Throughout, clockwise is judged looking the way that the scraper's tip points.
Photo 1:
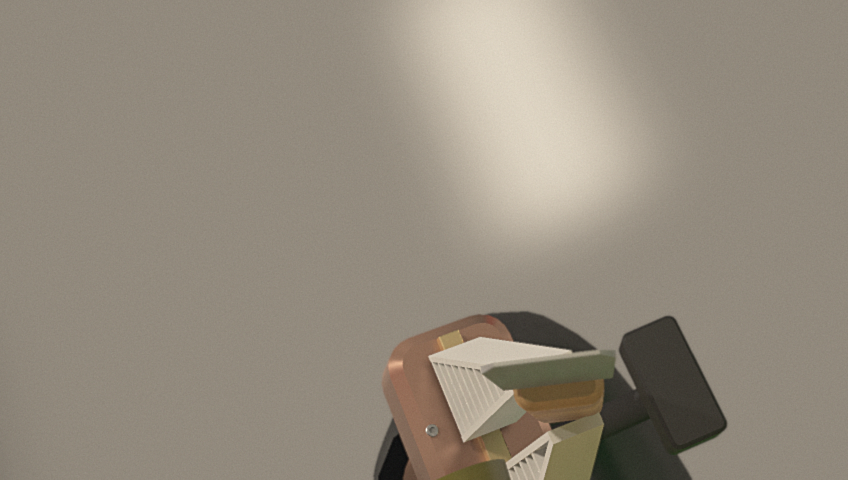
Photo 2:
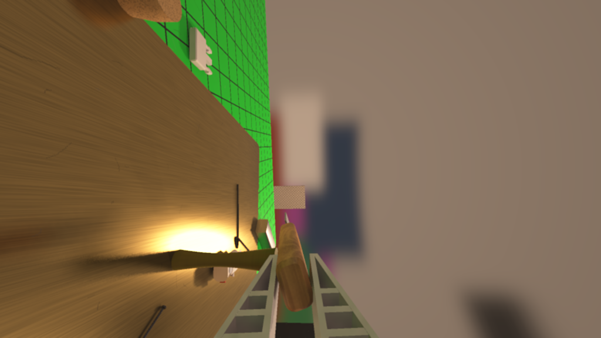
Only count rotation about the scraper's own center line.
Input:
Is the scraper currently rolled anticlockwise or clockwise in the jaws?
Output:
Anticlockwise

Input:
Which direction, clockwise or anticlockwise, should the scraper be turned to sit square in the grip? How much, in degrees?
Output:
16° clockwise
